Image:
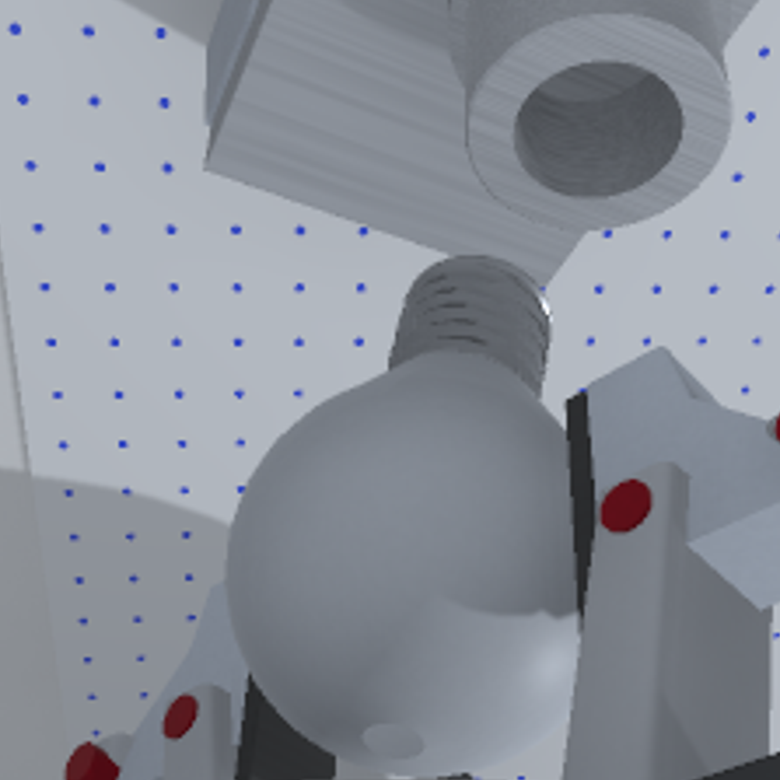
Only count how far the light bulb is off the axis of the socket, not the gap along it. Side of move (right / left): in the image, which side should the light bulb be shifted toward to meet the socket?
Right
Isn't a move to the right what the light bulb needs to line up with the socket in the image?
Yes
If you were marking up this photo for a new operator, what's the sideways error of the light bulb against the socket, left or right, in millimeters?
Left, 14 mm
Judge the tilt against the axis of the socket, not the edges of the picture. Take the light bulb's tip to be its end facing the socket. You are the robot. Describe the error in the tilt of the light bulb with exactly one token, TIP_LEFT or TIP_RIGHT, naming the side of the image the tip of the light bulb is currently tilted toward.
TIP_RIGHT
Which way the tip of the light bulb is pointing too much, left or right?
It points too much to the right.
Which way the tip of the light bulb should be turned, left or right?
It should be turned to the left.
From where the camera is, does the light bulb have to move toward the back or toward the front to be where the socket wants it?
front
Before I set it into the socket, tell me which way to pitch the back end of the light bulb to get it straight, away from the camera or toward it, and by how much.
Away from the camera by 8°
